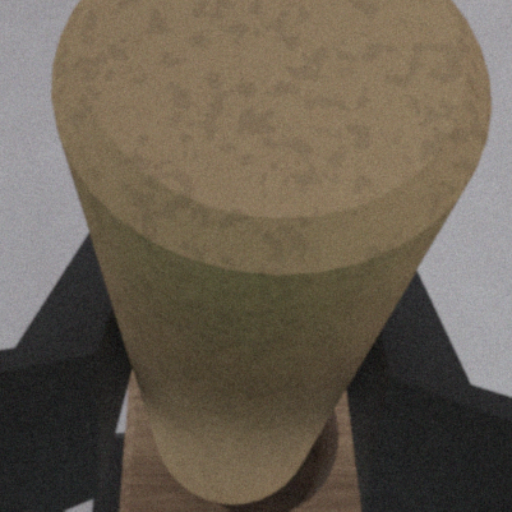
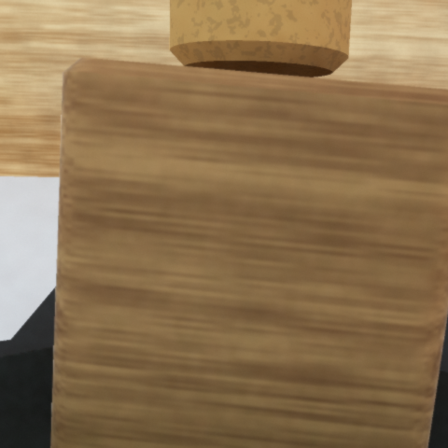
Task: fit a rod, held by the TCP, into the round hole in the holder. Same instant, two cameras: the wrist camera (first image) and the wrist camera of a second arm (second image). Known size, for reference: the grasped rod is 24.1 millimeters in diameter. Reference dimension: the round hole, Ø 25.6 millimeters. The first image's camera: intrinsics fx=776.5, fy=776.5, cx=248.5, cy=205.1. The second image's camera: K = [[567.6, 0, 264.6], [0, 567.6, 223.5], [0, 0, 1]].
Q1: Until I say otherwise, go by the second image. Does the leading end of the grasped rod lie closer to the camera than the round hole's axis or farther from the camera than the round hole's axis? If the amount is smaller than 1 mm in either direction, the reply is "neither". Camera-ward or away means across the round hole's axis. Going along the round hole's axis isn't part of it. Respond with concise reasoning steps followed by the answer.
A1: The second image: tip at (258, 70), round hole at (289, 94)
The first image: tip at (233, 423), round hole at (259, 430)
Let g be the gap along the axis, d the offset away from the second image's camera, and s the offset to the right in the second image
s ≈ -4.4 mm
In the second image it looks 2.9 mm out along the axis: 1.0 g - 0.06 d = 2.9
In the first image it looks -1.0 mm out along the axis: 0.23 g + 0.83 d + 0.5 s = -1.0
Solving: g = 2.9 mm, d = 0.6 mm
Final answer: neither

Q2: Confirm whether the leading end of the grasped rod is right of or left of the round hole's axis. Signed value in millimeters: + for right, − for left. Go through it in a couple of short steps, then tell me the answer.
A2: Tip at (258, 70), round hole at (289, 94)
Gap along the axis ≈ 2.9 mm
Pushed straight in, it lands at (257, 92)
Its miss has a component of 32.2 px left
Scale that way ≈ 7.32 px/mm
Offset = 32.2 / 7.32 = 4.4 mm
Final answer: -4.4

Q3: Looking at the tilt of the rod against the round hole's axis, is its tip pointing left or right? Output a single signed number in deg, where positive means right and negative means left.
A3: 3
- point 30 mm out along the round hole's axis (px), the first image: (285, 380)
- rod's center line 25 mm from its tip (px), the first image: (238, 379)
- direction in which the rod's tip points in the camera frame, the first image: [-0.04, 0.47, 0.88]
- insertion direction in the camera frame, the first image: [-0.10, 0.46, 0.88]
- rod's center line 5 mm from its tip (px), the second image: (260, 32)
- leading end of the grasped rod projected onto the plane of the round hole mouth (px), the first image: (231, 427)
